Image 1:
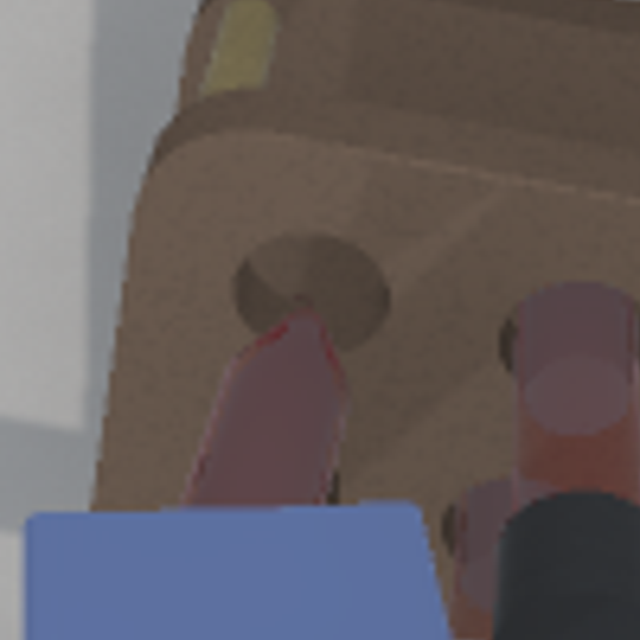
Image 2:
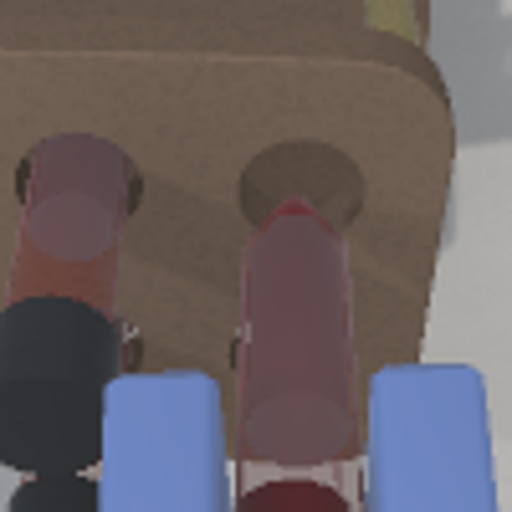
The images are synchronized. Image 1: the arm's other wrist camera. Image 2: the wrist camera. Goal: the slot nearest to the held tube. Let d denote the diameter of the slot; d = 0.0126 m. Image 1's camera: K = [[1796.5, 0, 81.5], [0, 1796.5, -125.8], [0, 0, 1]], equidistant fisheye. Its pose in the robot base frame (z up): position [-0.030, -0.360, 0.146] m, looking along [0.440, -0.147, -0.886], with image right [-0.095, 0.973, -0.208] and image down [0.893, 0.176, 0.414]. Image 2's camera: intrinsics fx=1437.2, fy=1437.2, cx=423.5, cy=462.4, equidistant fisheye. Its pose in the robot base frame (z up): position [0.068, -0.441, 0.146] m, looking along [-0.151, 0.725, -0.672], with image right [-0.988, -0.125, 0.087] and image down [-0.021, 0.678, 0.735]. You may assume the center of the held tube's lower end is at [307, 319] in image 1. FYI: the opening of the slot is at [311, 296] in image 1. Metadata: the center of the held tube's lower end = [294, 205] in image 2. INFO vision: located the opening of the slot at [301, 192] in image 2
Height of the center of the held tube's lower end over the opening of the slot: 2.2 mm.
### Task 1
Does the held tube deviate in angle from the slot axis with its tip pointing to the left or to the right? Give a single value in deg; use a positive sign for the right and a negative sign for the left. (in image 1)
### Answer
+4
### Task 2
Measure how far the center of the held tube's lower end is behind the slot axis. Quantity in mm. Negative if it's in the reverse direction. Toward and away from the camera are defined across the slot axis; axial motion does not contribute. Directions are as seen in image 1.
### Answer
+0.7
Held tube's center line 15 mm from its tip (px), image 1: [270, 446]
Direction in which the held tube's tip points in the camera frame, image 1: [0.28, -0.42, 0.87]
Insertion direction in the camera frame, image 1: [0.21, -0.41, 0.89]
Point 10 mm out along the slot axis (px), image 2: [304, 256]
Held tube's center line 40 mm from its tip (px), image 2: [299, 499]
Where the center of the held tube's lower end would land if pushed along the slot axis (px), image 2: [294, 192]
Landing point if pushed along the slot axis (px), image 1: [310, 302]
